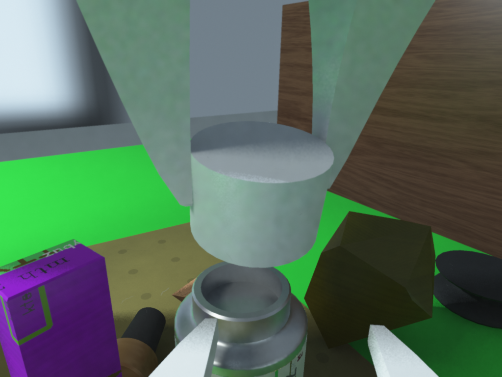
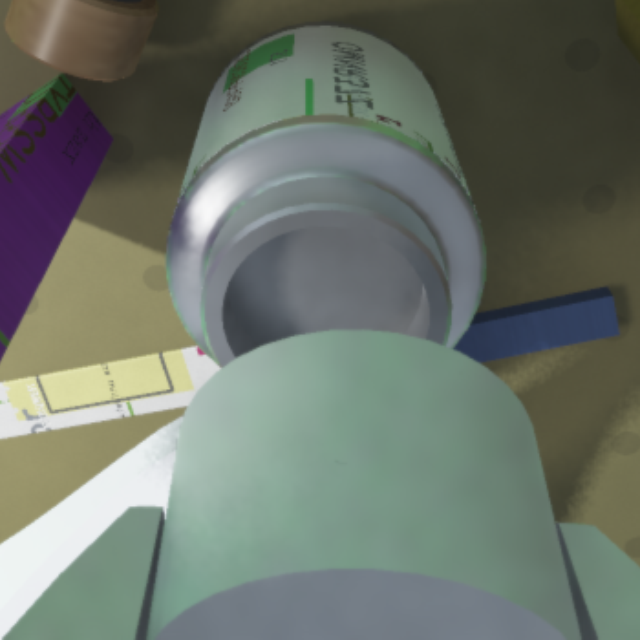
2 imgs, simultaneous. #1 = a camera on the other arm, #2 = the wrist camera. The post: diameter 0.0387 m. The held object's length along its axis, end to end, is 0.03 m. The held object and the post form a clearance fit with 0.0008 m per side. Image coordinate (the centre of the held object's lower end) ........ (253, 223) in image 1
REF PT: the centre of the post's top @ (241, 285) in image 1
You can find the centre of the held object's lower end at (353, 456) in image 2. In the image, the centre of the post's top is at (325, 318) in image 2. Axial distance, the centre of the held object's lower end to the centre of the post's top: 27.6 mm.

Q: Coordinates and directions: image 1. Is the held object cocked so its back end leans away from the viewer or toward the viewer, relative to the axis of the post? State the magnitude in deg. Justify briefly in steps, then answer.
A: Leading end at (253, 223)
30 mm back along its center line: (261, 146)
If it were straight, that would be at (256, 141)
The difference has a component of 3.9 px toward the viewer
At about 0.71 px/mm, that's 3.9 / 0.71 = 5.5 mm
Its back end leans asin(5.5 / 30) = 11° that way, so its leading end points away from the viewer
Final answer: Toward, 11°

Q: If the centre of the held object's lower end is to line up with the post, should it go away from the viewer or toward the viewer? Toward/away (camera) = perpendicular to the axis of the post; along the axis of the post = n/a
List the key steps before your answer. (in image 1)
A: Image 1: leading end at (253, 223), post at (241, 285)
Image 2: leading end at (353, 456), post at (325, 318)
Let g be the gap along the axis, d the offset away from image 1's camera, and s the offset to the right in image 1
s ≈ 4.1 mm
In image 1 it looks 21.3 mm out along the axis: 0.81 g + 0.59 d - 0.01 s = 21.3
In image 2 it looks 17.4 mm out along the axis: 0.54 g - 0.78 d + 0.31 s = 17.4
Solving: g = 27.5 mm, d = -1.6 mm
Final answer: Away

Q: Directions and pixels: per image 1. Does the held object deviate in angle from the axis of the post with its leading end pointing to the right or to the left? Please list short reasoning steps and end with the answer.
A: Leading end at (253, 223)
30 mm back along its center line: (261, 146)
If it were straight, that would be at (256, 141)
The difference has a component of 5.3 px to the right
At about 3.11 px/mm, that's 5.3 / 3.11 = 1.7 mm
Its back end leans asin(1.7 / 30) = 3° that way, so its leading end points to the left
Final answer: Left

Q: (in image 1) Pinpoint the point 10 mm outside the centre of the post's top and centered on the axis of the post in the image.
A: (242, 263)

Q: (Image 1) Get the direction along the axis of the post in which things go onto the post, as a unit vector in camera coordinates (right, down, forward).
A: [-0.02, 0.94, 0.35]

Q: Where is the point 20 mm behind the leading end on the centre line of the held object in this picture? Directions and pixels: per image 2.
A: (358, 605)

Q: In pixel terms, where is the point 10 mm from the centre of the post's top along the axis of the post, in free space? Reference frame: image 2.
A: (325, 356)

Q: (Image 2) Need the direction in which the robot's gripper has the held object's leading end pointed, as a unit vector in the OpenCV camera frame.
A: [0.07, -0.55, 0.83]

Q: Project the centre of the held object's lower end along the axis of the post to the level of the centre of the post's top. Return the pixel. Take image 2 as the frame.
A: (346, 334)

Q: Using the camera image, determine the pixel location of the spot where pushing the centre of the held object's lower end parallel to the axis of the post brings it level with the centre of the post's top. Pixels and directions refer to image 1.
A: (252, 287)
